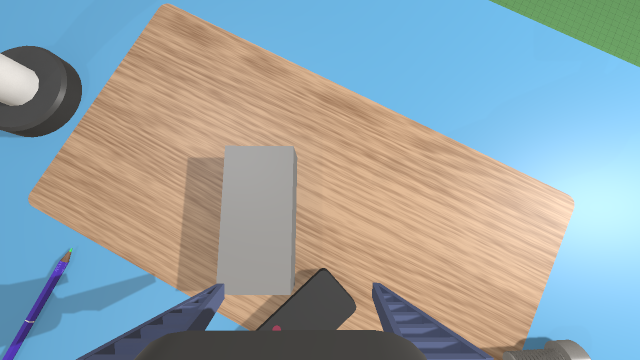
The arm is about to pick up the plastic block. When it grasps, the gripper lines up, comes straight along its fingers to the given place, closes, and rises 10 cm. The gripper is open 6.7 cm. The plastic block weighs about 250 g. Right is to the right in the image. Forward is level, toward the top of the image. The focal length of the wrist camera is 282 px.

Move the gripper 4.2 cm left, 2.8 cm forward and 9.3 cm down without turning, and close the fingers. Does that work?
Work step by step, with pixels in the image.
Open fingertips: (213, 228) and (297, 227)
Their height above the table: 4.6 cm
Way in: clear.
Between the pads: nothing. They close 0.5 cm short of it.
Answer: No.
